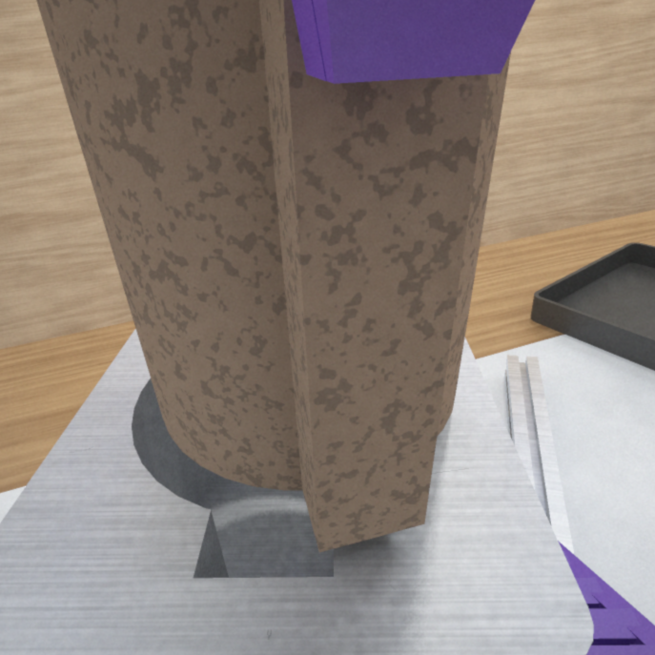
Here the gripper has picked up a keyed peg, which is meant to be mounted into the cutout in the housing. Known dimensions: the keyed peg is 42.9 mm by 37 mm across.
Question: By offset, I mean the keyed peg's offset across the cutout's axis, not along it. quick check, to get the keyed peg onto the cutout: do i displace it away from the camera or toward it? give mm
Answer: away from the camera, 1 mm
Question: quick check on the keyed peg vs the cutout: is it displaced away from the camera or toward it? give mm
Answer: toward the camera, 1 mm
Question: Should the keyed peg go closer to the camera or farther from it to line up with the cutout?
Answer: Farther
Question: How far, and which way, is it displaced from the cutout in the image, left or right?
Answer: 3 mm right
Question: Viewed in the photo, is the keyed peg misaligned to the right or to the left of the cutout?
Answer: Right
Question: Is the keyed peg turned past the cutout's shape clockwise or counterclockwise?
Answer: counterclockwise
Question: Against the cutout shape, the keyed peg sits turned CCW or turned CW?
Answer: CCW
